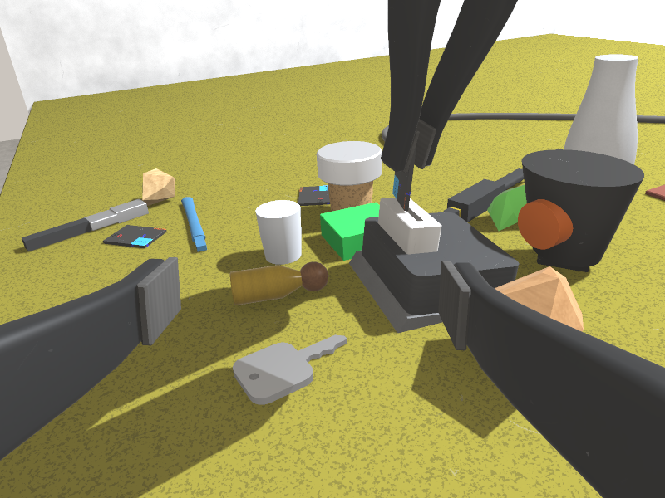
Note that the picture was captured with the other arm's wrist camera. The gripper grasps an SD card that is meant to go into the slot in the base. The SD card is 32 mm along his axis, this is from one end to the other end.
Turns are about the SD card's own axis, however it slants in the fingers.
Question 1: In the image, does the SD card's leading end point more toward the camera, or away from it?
away
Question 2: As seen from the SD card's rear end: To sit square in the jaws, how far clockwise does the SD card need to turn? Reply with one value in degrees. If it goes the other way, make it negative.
-30
